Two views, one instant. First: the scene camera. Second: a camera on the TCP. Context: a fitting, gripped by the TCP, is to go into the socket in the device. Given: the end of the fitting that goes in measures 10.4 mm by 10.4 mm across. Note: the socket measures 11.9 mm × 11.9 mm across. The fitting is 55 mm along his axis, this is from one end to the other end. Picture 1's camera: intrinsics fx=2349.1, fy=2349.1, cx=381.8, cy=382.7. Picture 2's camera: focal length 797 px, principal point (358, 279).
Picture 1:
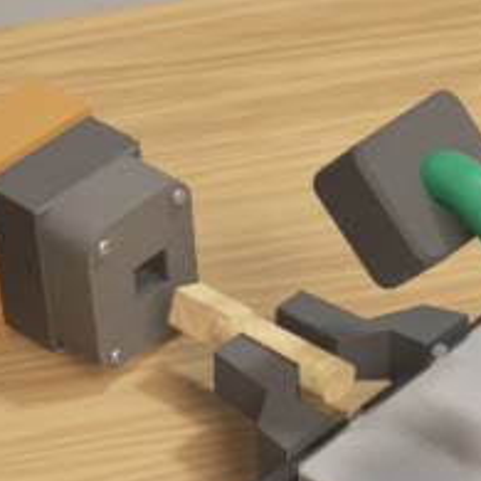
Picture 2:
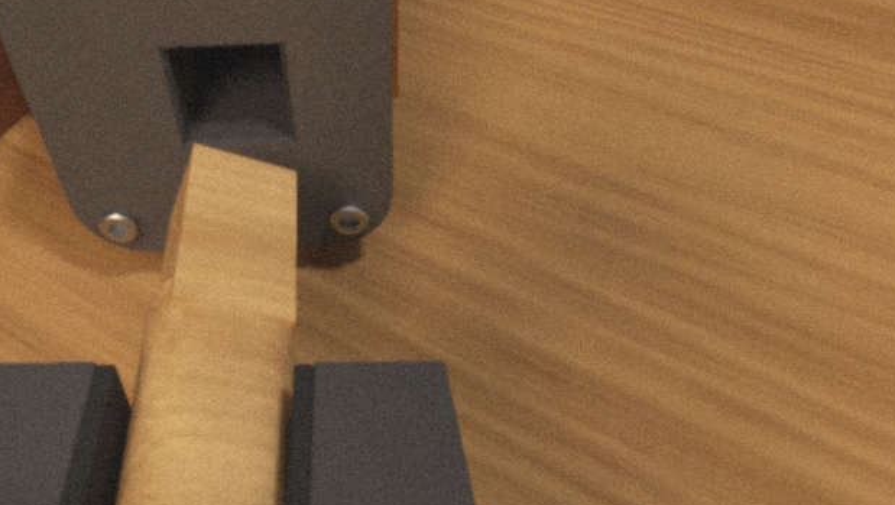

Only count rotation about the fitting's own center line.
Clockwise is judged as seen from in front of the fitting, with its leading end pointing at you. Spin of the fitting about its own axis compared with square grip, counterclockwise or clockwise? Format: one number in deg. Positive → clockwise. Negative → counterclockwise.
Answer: -21.6

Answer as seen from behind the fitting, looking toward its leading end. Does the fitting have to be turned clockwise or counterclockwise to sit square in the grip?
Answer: counterclockwise

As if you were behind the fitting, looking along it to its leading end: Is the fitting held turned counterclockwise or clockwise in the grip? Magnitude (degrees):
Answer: clockwise, 21.6 degrees
